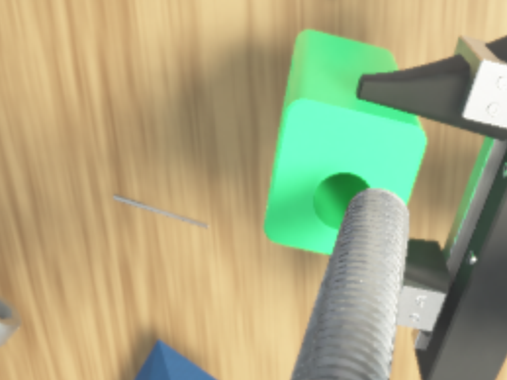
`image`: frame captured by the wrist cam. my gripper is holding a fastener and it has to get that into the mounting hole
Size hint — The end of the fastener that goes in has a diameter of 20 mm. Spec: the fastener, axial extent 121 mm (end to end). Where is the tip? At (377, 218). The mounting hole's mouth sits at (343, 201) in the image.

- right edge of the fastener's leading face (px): (407, 216)
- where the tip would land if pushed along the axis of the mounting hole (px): (371, 185)

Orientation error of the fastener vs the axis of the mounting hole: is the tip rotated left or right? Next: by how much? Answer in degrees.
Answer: right, 9°

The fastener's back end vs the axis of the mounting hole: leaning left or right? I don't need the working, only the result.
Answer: left

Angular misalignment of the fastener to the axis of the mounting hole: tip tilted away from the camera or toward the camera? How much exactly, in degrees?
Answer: away, 2°

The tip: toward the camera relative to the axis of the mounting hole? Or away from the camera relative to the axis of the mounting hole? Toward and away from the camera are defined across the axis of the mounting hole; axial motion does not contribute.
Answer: toward

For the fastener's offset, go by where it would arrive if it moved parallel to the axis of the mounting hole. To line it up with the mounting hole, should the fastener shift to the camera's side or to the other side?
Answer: the other side
